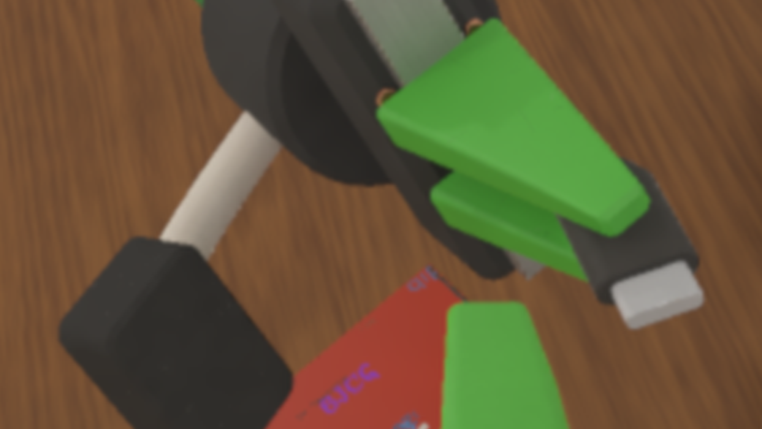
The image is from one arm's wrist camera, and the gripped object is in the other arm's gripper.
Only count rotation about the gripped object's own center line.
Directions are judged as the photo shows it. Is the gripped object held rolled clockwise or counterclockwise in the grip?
clockwise
